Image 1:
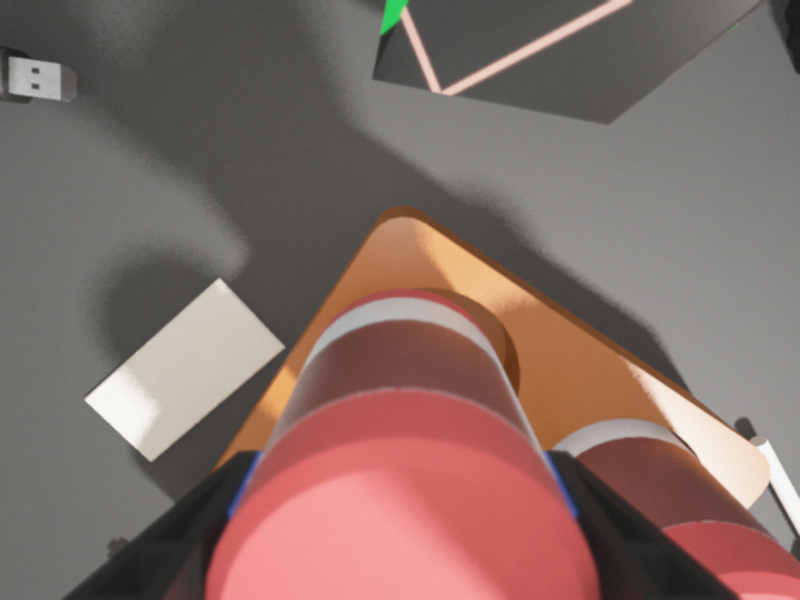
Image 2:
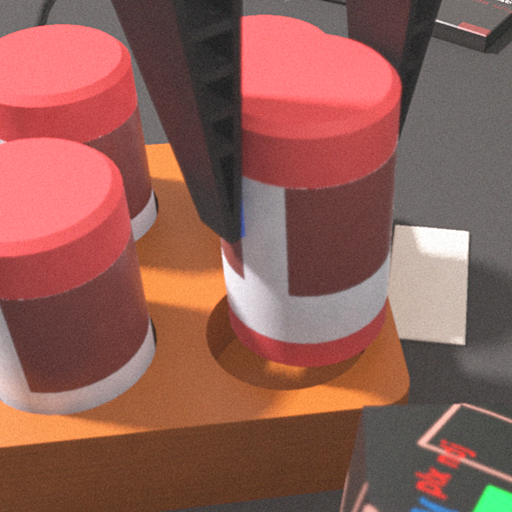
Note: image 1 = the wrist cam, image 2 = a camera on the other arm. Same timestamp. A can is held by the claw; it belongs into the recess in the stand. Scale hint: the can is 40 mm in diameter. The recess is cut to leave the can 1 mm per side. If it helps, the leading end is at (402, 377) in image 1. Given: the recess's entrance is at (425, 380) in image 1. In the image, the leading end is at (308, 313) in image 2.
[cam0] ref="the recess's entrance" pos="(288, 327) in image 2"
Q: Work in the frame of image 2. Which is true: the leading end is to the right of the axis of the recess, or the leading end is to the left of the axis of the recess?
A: right
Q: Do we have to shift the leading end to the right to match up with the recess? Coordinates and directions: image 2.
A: no
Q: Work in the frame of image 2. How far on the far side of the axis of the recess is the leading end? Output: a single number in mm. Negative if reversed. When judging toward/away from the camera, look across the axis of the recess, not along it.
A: 2
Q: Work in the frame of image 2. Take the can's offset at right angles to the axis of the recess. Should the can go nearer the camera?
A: Yes
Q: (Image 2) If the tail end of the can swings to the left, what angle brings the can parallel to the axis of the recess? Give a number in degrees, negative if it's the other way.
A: 0.0
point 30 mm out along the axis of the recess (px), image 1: (432, 445)
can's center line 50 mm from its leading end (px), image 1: (402, 517)
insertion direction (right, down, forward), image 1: [0.00, -0.23, 0.97]
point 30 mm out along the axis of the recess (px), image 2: (284, 238)
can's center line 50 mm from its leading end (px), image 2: (305, 152)
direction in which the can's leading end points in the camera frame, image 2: [-0.03, 0.73, 0.68]
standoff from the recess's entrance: 3 mm
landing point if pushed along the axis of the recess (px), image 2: (308, 322)
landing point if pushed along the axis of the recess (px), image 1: (402, 371)
